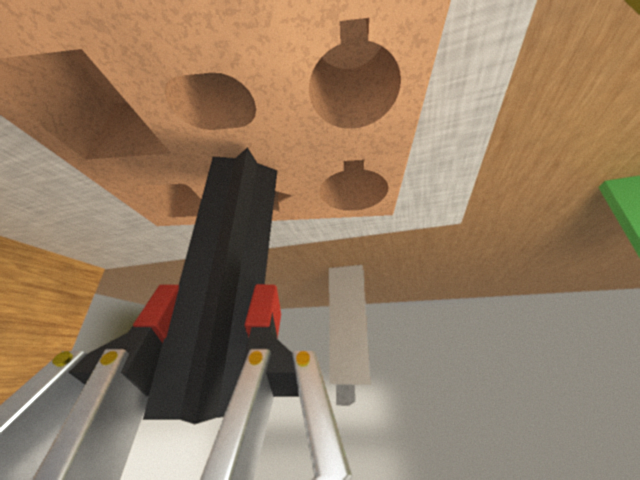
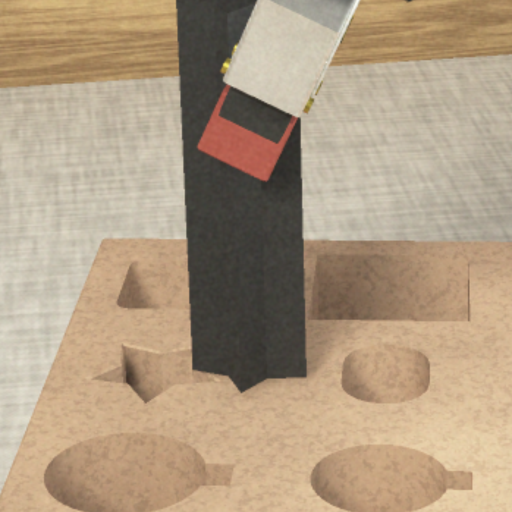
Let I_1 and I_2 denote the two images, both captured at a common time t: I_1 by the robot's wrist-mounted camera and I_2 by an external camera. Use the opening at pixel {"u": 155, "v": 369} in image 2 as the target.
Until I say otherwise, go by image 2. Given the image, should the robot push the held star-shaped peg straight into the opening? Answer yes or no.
No. Roll the held star-shaped peg 6 deg counterclockwise, as seen from its back end. Move the held star-shaped peg 30 mm left and 4 mm away from the camera. Then guide it straight in.
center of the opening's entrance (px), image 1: (262, 197)
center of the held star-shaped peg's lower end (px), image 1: (245, 170)
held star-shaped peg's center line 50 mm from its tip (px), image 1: (231, 248)
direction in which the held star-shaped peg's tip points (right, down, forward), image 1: [0.01, -0.90, 0.45]
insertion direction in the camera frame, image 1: [0.01, -0.90, 0.44]
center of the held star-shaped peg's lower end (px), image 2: (252, 365)
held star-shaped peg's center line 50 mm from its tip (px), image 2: (247, 214)
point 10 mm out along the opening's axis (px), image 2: (153, 340)
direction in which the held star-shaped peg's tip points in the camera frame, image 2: [0.04, 0.95, 0.32]
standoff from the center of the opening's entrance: 2 mm
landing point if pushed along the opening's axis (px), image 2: (253, 371)
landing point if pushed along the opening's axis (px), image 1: (246, 167)
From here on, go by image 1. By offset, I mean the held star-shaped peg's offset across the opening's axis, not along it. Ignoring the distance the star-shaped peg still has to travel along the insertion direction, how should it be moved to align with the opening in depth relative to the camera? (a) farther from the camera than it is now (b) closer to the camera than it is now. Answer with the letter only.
a
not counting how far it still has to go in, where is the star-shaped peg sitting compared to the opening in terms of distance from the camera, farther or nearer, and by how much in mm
nearer, 28 mm
